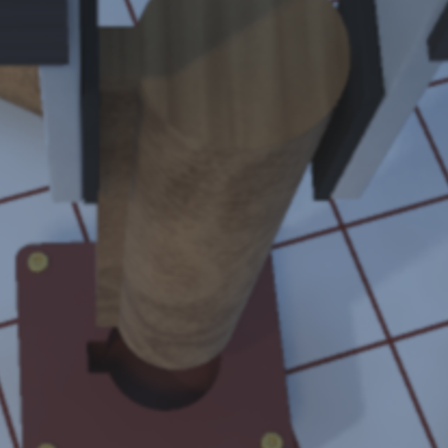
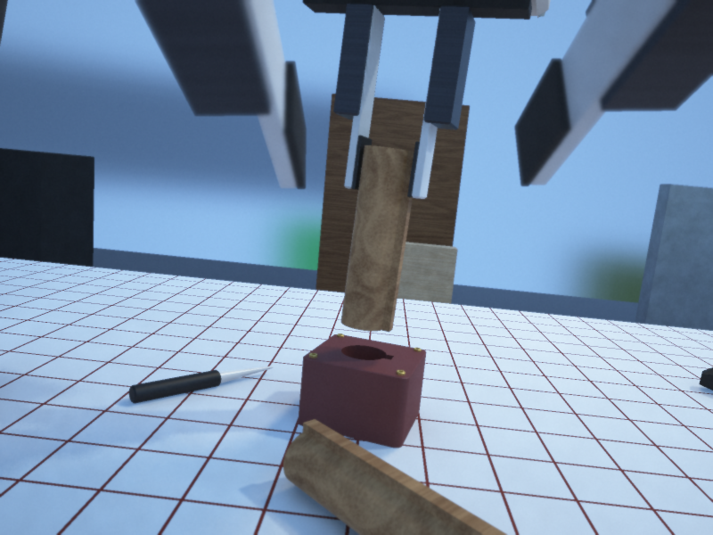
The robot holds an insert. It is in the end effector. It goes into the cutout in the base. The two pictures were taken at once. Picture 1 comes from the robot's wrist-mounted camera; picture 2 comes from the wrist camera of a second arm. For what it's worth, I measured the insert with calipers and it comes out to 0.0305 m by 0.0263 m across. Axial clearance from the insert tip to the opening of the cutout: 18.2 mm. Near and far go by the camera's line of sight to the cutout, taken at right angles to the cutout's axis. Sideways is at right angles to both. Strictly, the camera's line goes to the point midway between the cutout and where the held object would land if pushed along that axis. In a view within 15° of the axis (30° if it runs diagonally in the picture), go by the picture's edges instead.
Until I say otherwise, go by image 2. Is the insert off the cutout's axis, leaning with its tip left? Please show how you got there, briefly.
Tip at (362, 324)
50 mm back along its center line: (374, 240)
If it were straight, that would be at (371, 240)
The difference has a component of 3.7 px right
At about 1.74 px/mm, that's 3.7 / 1.74 = 2.1 mm
Its top leans asin(2.1 / 50) = 2° that way, so its tip points left
=> yes

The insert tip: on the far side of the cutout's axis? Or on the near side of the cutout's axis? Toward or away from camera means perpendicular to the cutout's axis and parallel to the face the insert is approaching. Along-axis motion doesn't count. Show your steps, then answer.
Image 2: tip at (362, 324), cutout at (363, 352)
Image 1: tip at (175, 311), cutout at (163, 354)
Let g be the gap along the axis, d the offset away from image 2's camera, and s the offset to the right in image 2
s ≈ -2.2 mm
In image 2 it looks 16.1 mm out along the axis: 0.95 g + 0.31 d = 16.1
In image 1 it looks 9.7 mm out along the axis: 0.31 g - 0.74 d - 0.6 s = 9.7
Solving: g = 18.2 mm, d = -3.7 mm
=> near side

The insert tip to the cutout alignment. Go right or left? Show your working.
Tip at (362, 324), cutout at (363, 352)
Gap along the axis ≈ 18.2 mm
Pushed straight in, it lands at (360, 354)
Its miss has a component of 3.7 px left
Scale that way ≈ 1.67 px/mm
Offset = 3.7 / 1.67 = 2.2 mm
=> right

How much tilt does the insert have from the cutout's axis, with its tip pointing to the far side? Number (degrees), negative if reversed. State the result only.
0
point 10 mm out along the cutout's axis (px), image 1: (168, 341)
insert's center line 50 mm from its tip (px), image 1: (198, 219)
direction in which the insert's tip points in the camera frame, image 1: [-0.01, 0.27, 0.96]
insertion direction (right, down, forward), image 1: [-0.05, 0.29, 0.96]
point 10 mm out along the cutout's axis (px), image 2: (365, 336)
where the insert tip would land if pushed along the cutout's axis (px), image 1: (166, 336)

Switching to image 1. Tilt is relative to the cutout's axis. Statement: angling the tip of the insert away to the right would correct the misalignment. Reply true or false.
false

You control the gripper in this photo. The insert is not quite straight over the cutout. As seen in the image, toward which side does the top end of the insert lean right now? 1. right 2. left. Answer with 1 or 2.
2

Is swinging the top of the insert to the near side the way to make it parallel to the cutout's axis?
no

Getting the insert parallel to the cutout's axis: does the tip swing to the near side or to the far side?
near side
